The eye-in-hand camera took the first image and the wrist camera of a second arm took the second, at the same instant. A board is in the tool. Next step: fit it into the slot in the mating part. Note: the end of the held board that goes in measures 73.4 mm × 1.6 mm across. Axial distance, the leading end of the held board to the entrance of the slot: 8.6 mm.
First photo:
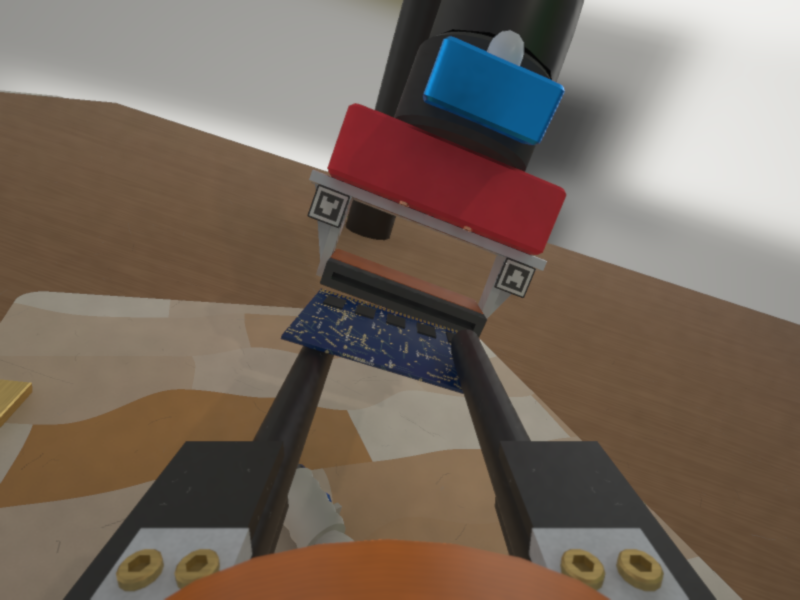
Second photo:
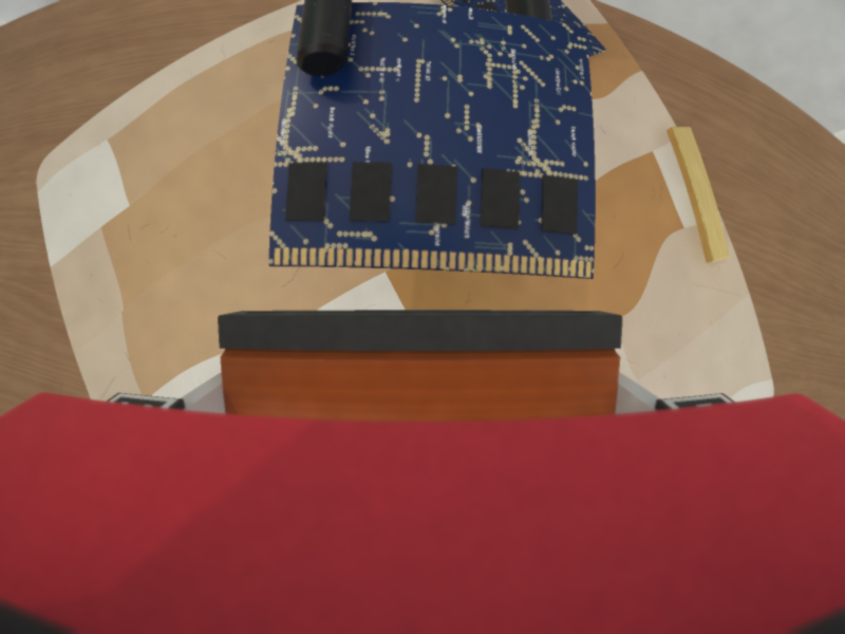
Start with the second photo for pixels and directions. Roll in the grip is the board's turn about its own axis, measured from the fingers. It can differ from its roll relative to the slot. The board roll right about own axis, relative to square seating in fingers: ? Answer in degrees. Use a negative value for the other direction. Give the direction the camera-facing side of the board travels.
-17.4
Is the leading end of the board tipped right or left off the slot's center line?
left
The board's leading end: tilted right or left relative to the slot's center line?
left
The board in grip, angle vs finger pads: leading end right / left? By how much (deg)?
left, 1.7°
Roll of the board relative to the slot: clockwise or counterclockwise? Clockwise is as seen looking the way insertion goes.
counterclockwise
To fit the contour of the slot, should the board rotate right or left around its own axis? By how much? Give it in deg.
left, 3.5°
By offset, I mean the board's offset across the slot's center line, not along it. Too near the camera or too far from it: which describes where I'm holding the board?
Too far from it.
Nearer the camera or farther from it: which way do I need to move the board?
Nearer the camera.
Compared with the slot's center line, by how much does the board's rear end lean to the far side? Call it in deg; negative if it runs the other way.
-0.9
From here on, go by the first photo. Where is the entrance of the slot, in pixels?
(404, 301)
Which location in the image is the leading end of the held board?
(394, 312)
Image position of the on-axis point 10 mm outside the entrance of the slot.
(405, 307)
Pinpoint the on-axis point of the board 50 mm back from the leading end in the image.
(390, 350)
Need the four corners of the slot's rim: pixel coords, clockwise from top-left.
(333, 271), (476, 324), (473, 330), (330, 278)
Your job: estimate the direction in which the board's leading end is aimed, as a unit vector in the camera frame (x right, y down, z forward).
[0.03, -0.27, 0.96]
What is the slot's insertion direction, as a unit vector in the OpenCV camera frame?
[0.00, -0.29, 0.96]
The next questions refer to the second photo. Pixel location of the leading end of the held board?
(436, 270)
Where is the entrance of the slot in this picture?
(419, 311)
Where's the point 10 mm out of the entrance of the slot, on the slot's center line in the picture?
(419, 263)
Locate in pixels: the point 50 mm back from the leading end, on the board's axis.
(443, 60)
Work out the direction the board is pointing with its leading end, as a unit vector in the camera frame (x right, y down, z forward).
[-0.04, 0.99, 0.12]
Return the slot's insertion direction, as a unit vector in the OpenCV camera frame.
[0.00, 0.99, 0.11]
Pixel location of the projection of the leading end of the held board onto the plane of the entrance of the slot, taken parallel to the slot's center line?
(436, 310)
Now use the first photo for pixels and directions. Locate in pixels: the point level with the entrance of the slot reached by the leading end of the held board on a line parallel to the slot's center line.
(394, 307)
